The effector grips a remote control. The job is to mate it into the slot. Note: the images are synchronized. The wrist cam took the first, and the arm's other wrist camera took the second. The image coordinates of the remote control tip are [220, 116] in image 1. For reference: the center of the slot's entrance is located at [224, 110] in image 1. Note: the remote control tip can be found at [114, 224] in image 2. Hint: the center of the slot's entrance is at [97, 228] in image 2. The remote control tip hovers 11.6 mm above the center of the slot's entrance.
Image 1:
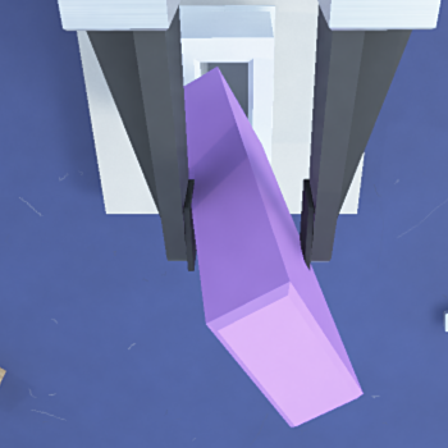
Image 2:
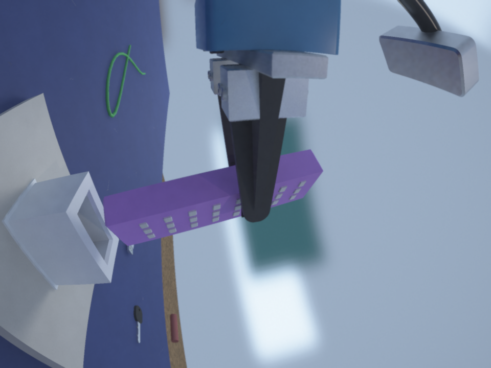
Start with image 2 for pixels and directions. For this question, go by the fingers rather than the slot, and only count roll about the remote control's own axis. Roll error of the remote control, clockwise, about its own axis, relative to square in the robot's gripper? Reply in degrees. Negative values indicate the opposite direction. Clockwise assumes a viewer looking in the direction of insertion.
-28
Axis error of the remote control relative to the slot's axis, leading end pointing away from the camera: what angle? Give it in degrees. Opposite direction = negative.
-7
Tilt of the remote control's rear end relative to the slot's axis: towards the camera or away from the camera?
Away
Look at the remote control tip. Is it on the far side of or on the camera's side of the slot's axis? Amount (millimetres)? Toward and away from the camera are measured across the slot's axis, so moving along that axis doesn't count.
Camera's side, 2 mm
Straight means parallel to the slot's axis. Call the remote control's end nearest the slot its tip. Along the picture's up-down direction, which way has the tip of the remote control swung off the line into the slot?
Downward
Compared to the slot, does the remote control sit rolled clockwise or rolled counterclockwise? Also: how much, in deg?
Counterclockwise, 28 deg
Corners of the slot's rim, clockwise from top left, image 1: [199, 63], [248, 63], [248, 152], [203, 152]
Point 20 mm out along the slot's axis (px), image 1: [222, 132]
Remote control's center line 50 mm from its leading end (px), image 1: [241, 188]
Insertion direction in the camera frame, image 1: [0.01, -0.53, 0.85]
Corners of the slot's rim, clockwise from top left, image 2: [89, 193], [111, 239], [106, 261], [79, 214]
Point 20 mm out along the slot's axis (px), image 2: [130, 224]
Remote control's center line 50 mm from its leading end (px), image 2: [206, 201]
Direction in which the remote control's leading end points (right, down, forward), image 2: [-0.93, 0.23, -0.29]
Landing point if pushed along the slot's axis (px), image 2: [95, 226]
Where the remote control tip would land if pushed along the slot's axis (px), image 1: [222, 104]
